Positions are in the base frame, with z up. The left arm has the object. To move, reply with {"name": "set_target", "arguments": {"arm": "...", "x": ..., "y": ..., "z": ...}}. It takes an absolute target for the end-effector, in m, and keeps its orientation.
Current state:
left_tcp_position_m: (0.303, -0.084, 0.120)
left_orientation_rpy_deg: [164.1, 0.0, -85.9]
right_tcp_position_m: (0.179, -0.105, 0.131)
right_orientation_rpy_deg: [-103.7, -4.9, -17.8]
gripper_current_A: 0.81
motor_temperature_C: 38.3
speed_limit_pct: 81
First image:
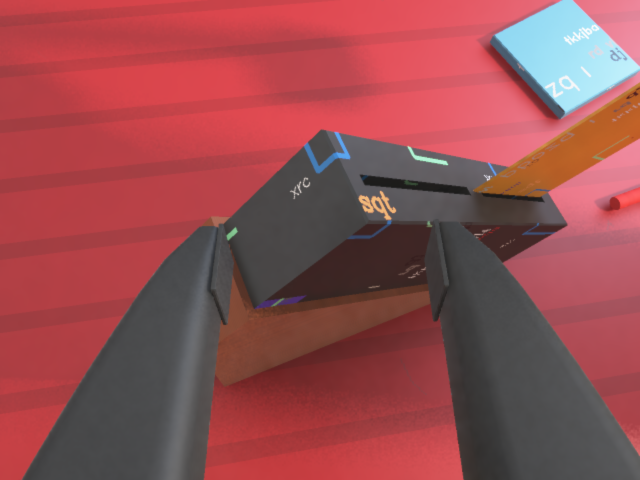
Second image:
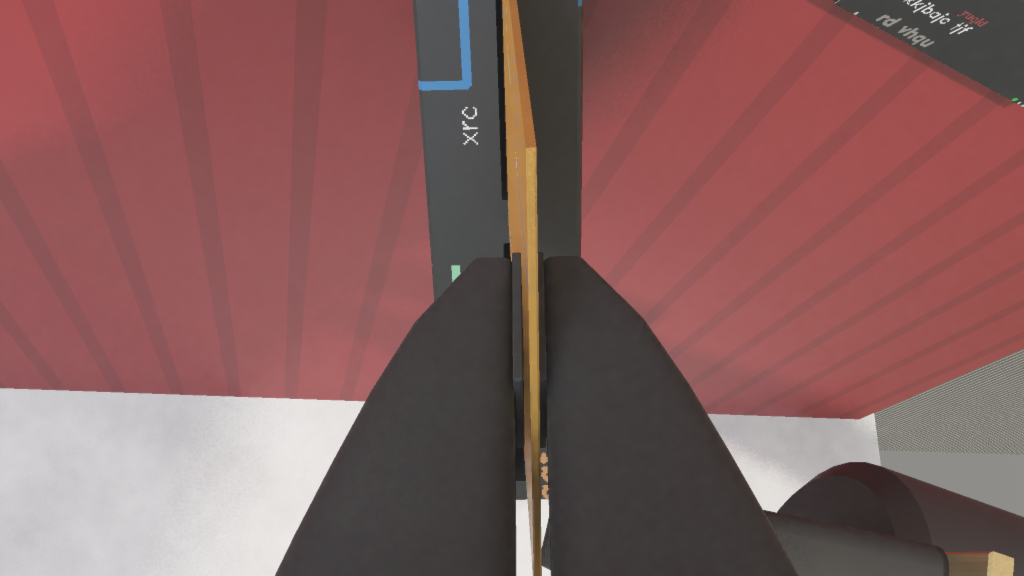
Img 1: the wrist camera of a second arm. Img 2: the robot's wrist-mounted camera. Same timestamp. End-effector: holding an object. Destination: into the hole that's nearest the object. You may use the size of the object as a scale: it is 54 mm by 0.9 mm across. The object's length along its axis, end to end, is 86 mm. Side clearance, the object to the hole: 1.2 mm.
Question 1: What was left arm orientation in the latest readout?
[164.1, 0.0, -85.9]
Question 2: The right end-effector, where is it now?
(0.179, -0.105, 0.131)
